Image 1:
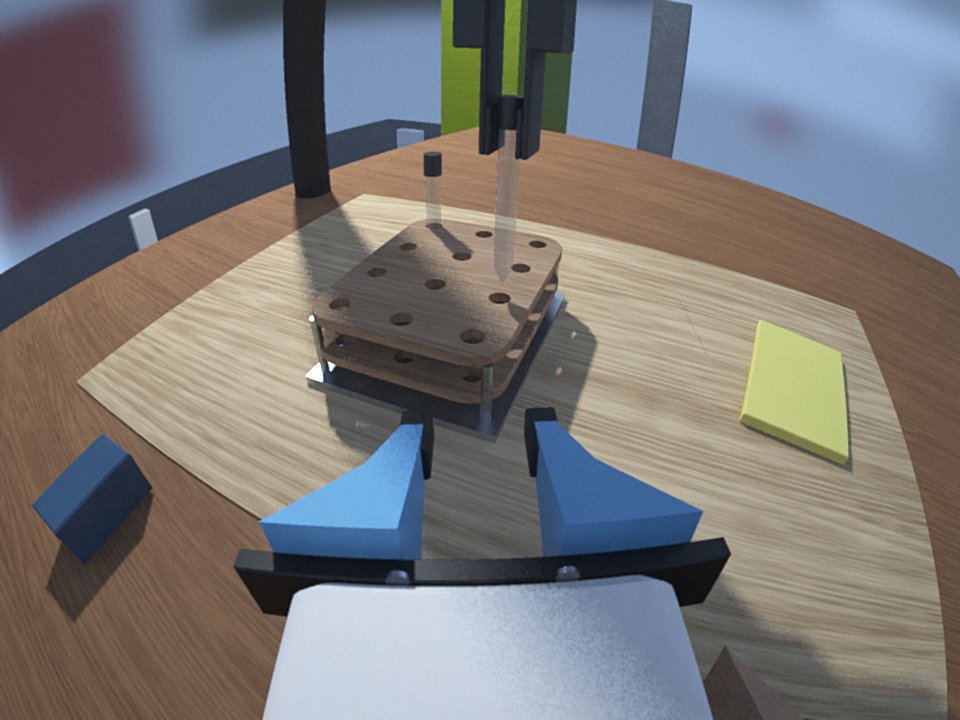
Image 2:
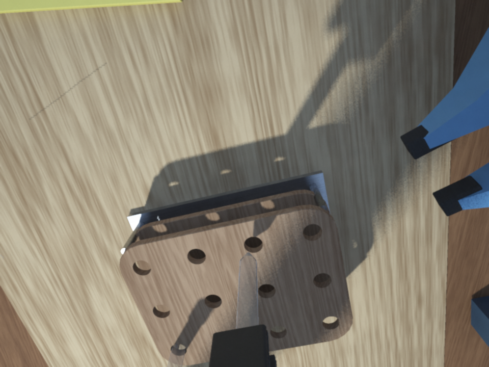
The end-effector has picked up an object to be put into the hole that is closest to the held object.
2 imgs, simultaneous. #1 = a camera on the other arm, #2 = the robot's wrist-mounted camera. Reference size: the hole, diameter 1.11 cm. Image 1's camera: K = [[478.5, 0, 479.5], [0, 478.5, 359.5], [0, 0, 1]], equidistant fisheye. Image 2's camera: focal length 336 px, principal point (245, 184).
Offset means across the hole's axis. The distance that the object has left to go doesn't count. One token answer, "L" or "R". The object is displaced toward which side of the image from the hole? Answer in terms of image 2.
L
